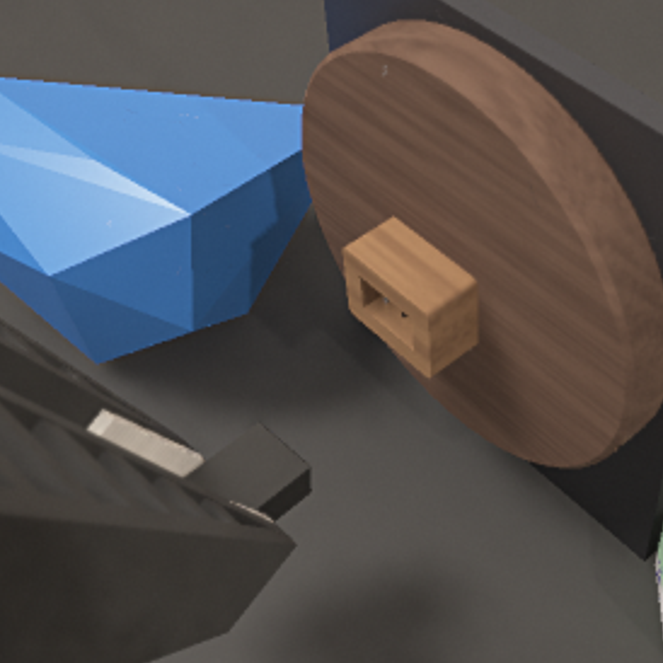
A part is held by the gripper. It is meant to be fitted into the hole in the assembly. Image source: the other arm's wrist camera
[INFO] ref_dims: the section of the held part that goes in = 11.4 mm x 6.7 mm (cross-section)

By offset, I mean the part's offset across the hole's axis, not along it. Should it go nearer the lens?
Yes
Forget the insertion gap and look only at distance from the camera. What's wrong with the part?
Too far from the camera.
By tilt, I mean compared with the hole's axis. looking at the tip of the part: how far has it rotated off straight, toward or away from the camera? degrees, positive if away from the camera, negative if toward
+6°
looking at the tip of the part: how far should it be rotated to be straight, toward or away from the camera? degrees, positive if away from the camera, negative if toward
-6°
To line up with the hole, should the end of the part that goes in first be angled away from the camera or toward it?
toward
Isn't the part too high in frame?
No
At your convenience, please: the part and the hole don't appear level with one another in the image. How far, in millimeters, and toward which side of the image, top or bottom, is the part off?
Toward the bottom, 9.2 mm
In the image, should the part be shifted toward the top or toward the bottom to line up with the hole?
Toward the top
